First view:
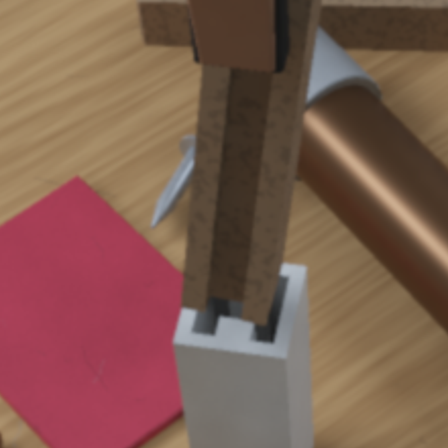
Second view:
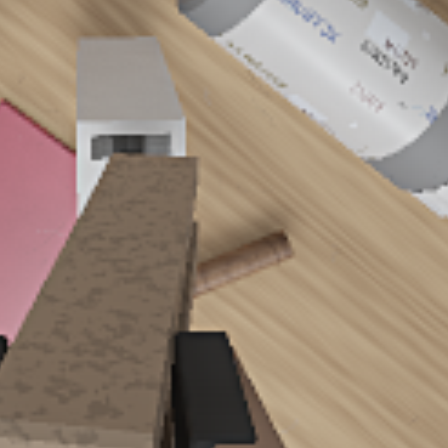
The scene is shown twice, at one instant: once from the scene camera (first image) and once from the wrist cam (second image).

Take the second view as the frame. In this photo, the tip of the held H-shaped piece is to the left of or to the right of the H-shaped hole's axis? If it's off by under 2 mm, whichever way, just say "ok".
Right

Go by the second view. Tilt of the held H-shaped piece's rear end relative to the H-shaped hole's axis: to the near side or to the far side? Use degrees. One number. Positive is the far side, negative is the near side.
-7.9

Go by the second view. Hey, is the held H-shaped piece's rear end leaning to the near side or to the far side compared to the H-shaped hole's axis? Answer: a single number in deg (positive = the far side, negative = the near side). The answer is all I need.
-7.9

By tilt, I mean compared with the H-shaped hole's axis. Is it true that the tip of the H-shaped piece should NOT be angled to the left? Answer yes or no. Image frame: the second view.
no

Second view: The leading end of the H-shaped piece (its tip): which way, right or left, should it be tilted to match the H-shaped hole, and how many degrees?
Left, 9.0°

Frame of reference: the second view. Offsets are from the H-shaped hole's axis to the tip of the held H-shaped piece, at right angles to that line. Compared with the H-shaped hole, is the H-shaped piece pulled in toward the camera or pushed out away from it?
Pushed out

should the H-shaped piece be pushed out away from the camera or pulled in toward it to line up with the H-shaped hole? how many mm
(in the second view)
pulled in toward the camera, 1.1 mm

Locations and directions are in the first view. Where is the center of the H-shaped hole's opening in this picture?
[240, 304]

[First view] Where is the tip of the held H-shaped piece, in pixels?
[231, 290]

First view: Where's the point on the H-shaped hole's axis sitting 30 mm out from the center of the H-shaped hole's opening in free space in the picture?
[232, 221]

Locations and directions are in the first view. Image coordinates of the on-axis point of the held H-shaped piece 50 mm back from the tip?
[252, 113]

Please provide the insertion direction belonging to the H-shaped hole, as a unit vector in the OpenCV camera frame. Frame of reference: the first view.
[0.05, 0.53, 0.84]

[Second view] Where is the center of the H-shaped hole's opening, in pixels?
[131, 175]

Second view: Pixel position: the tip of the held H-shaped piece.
[155, 197]

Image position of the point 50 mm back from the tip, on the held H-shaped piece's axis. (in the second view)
[127, 296]

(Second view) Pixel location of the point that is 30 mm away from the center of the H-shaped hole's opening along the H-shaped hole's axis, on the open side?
[140, 237]

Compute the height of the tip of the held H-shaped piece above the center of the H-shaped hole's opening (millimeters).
11.2 mm

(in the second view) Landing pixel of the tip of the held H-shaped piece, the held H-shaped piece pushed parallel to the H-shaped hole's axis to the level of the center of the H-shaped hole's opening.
[151, 176]

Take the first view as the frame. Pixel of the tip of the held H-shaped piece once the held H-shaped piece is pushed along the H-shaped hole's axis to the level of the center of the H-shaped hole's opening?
[234, 320]

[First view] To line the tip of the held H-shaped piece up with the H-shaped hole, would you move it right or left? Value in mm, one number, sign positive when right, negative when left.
+1.7

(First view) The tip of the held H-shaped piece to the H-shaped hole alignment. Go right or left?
Right
